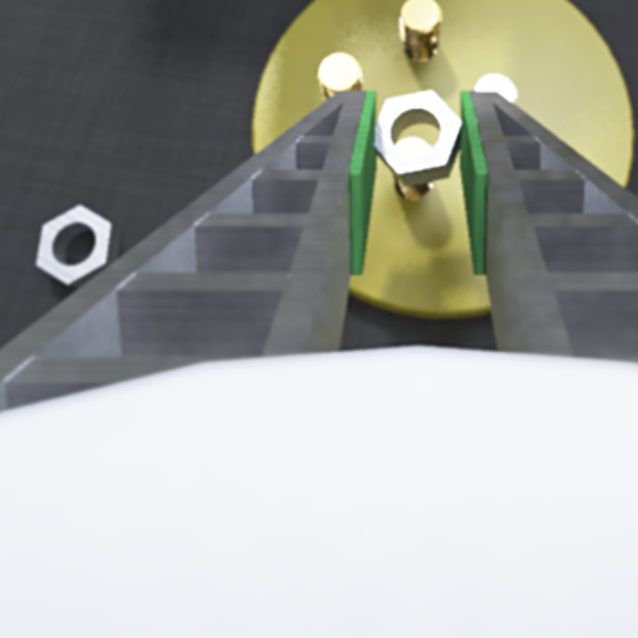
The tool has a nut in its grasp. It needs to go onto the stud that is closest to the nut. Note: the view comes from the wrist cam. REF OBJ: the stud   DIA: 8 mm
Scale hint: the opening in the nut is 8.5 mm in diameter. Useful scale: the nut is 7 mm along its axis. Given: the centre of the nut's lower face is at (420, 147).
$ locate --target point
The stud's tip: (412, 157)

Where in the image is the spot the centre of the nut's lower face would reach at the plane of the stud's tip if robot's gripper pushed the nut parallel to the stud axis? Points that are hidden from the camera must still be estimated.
(420, 170)
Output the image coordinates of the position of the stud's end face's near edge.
(412, 177)
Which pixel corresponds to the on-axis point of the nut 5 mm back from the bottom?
(416, 135)
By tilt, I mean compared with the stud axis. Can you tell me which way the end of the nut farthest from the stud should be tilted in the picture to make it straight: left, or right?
Right
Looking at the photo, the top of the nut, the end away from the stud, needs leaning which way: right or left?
right
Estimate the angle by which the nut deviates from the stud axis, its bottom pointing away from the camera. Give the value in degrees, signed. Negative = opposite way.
-3
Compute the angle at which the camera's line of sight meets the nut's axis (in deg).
24
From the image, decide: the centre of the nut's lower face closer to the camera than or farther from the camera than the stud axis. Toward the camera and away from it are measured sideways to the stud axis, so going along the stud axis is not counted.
Closer
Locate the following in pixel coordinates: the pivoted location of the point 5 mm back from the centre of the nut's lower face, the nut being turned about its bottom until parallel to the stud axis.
(421, 137)
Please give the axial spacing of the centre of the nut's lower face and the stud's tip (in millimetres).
12
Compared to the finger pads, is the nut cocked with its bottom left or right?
Right
